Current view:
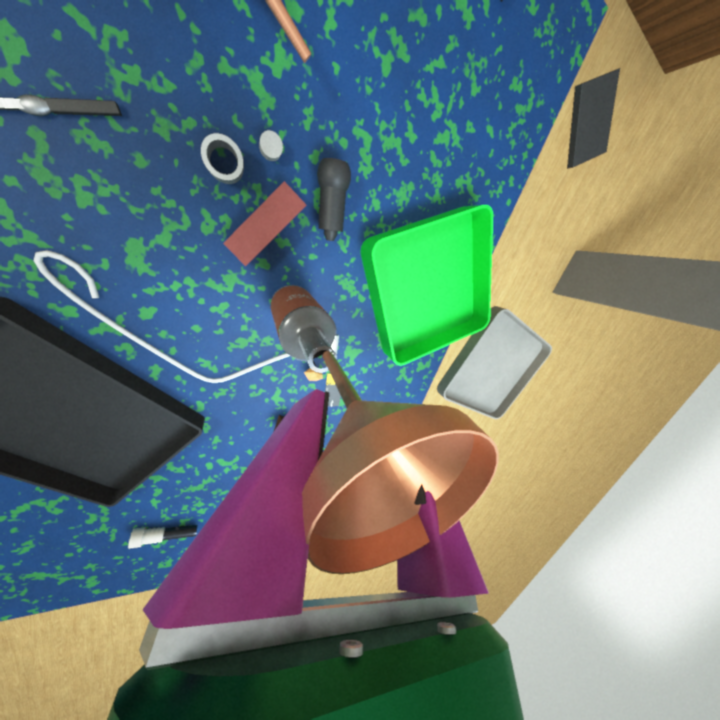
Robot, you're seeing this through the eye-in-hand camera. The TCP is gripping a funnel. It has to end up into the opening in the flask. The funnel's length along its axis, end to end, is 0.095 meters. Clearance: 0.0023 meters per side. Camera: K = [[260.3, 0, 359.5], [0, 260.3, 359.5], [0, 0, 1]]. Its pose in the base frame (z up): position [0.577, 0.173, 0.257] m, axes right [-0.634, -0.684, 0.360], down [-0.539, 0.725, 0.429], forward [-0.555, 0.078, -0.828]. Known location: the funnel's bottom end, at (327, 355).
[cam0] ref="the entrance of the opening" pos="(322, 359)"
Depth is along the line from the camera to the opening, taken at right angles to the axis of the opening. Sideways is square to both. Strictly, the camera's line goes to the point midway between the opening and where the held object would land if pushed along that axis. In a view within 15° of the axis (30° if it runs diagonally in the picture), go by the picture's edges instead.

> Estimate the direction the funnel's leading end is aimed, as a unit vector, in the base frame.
[0.05, -0.05, -1.00]
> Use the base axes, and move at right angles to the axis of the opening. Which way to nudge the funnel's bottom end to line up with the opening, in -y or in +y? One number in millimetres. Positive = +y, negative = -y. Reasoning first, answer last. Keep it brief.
Move right ≈ -3.7 mm, along [-0.33, -0.94, 0.00]
Move away from the camera ≈ 1.9 mm, along [-0.94, 0.33, 0.00]
y: -3.7 × -0.94 + 1.9 × 0.33 = 4.1 mm
Answer: 4.1
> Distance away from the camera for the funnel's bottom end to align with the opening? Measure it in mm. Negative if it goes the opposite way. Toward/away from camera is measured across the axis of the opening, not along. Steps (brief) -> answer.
Leading end at (327, 355), opening at (322, 359)
Gap along the axis ≈ 2.5 mm
Pushed straight in, it lands at (326, 353)
Its miss has a component of 2.8 px towards the camera
Scale that way ≈ 1.48 px/mm
Offset = 2.8 / 1.48 = 1.9 mm
Answer: 1.9
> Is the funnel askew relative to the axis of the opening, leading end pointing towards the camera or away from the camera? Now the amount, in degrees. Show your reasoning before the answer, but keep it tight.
Leading end at (327, 355)
50 mm back along its center line: (358, 411)
If it were straight, that would be at (358, 404)
The difference has a component of 5.9 px away from the camera
At about 1.75 px/mm, that's 5.9 / 1.75 = 3.4 mm
Its tail end leans asin(3.4 / 50) = 4° that way, so its leading end points towards the camera
Answer: towards, 4 deg
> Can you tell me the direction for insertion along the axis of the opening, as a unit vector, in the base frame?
[0.00, 0.00, -1.00]
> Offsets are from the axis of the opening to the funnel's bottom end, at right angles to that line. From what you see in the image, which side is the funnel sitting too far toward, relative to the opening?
The right
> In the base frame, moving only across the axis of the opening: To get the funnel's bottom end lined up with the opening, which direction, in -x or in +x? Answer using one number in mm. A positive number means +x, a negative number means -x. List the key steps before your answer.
Move right ≈ -3.7 mm, along [-0.33, -0.94, 0.00]
Move away from the camera ≈ 1.9 mm, along [-0.94, 0.33, 0.00]
x: -3.7 × -0.33 + 1.9 × -0.94 = -0.6 mm
Answer: -0.6
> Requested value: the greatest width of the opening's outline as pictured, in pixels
21 px
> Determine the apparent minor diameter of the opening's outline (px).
18 px
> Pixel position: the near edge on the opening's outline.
(317, 351)
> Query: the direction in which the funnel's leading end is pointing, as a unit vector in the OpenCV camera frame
[-0.36, -0.49, 0.79]
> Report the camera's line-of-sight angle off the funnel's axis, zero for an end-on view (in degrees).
33 deg
